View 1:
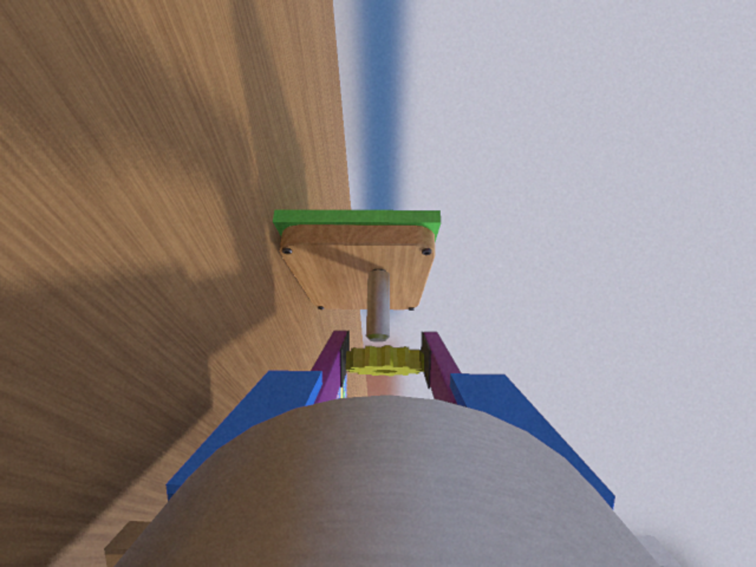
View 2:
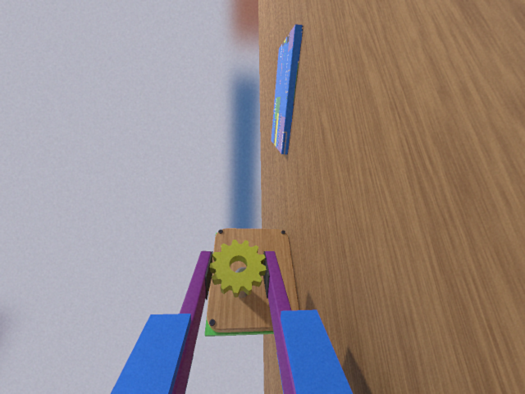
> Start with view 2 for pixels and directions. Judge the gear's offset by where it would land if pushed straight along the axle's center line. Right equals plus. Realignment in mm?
4 mm
